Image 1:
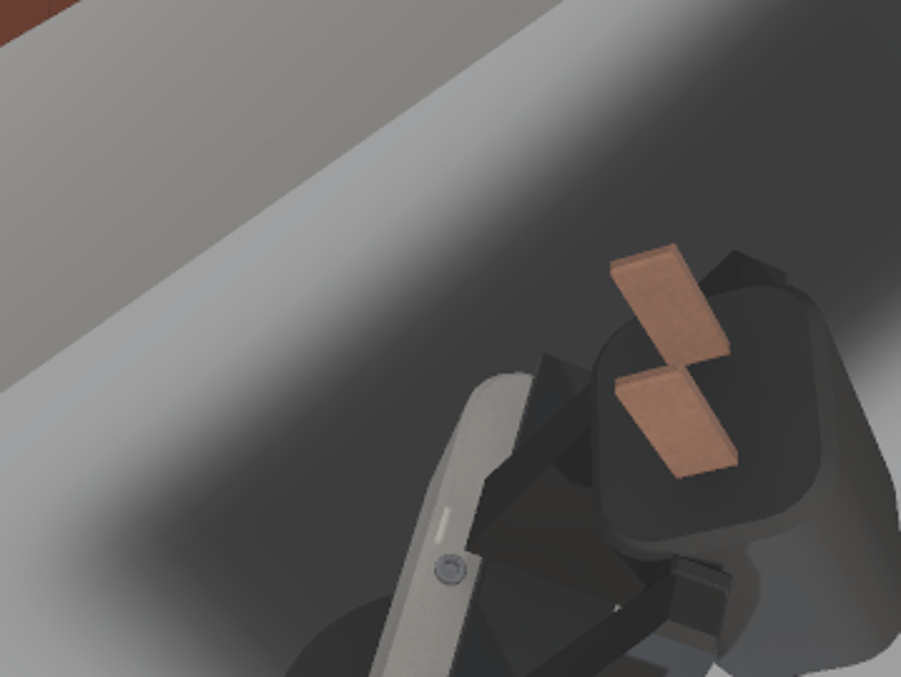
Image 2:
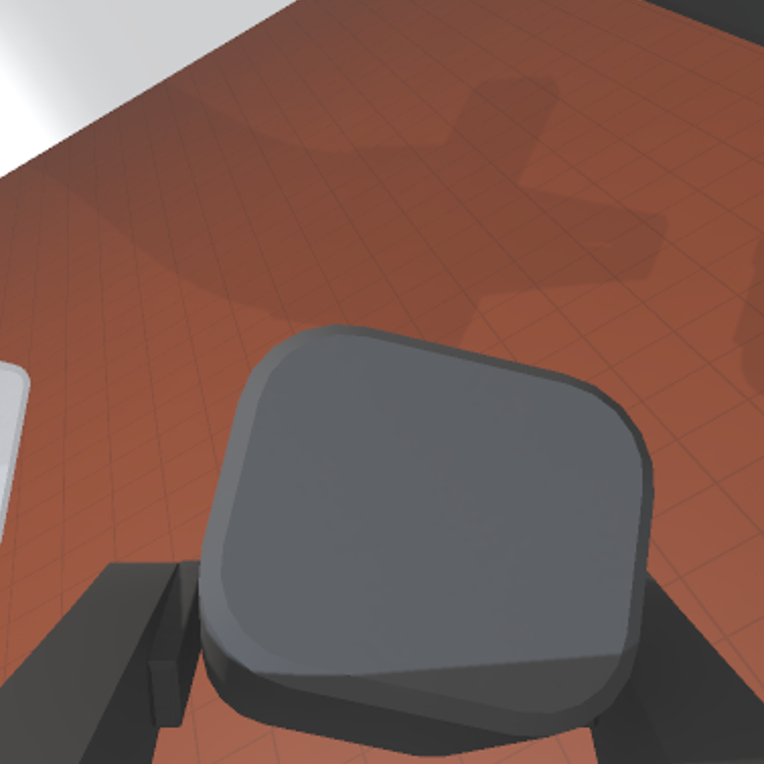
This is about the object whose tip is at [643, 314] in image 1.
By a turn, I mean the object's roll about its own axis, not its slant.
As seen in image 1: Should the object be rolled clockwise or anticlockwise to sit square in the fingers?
clockwise

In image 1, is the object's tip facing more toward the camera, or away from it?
toward
